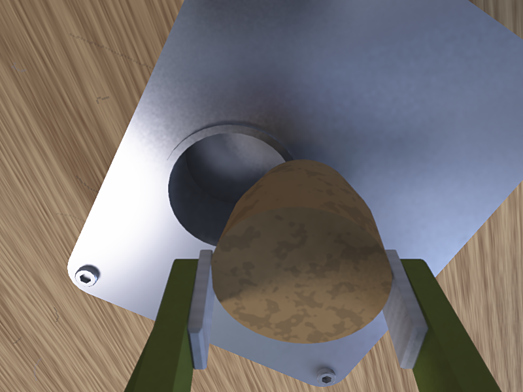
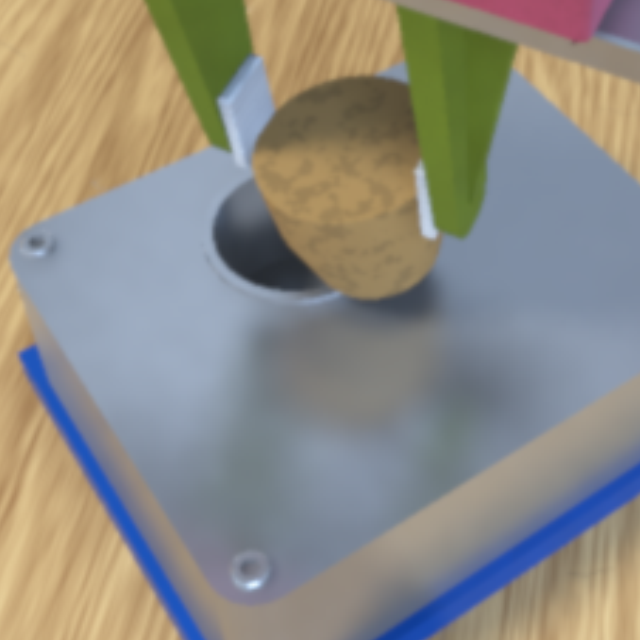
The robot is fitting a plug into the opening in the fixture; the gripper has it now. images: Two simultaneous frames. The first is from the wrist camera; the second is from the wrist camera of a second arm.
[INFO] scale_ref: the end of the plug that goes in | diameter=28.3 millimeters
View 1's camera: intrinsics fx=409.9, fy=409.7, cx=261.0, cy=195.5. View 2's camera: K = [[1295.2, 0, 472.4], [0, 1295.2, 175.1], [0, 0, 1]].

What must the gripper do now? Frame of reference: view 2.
Swing the plug's back end 9° right, pivoting on its leading end. Shift the plug 13.3 mm left and 8.4 mm to the far side. Then slide it straight in.
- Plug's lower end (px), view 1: [302, 203]
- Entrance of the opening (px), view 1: [231, 194]
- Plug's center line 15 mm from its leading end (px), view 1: [300, 245]
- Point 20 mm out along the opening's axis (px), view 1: [225, 240]
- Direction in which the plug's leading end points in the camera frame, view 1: [0.11, -0.51, 0.85]
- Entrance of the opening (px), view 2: [296, 226]
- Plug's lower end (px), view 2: [377, 246]
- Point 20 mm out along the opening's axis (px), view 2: [290, 143]
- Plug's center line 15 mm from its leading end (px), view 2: [361, 188]
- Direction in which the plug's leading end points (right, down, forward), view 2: [0.11, 0.65, 0.75]
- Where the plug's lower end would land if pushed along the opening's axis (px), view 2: [377, 259]
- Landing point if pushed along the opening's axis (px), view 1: [301, 196]
